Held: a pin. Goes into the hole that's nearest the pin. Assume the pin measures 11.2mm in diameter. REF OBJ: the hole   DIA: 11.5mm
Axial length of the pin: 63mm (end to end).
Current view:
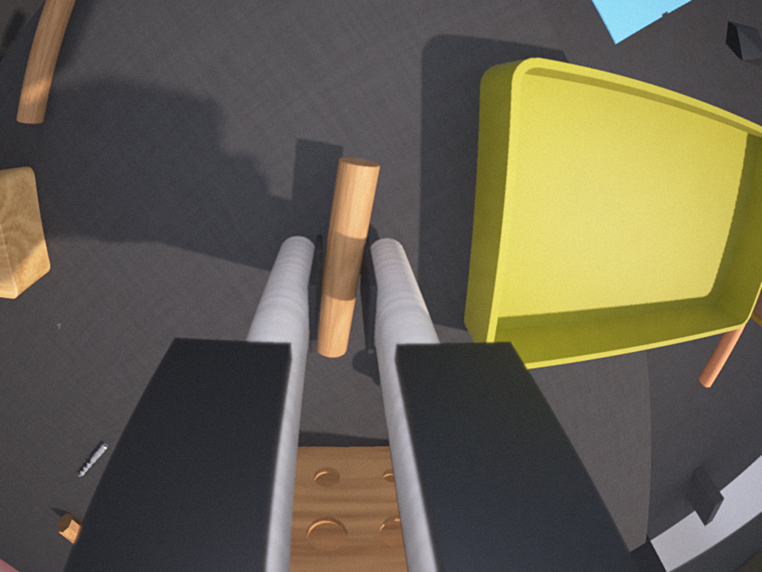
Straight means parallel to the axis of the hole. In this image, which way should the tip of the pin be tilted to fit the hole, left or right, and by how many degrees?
Right, 6 degrees

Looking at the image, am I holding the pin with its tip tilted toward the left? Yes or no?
Yes

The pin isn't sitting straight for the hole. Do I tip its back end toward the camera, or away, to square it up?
Away

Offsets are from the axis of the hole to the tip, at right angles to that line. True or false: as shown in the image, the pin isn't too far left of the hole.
True

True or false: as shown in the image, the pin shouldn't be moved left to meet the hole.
False

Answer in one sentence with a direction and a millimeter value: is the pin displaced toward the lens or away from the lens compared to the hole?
It is displaced 7 mm away from the lens.
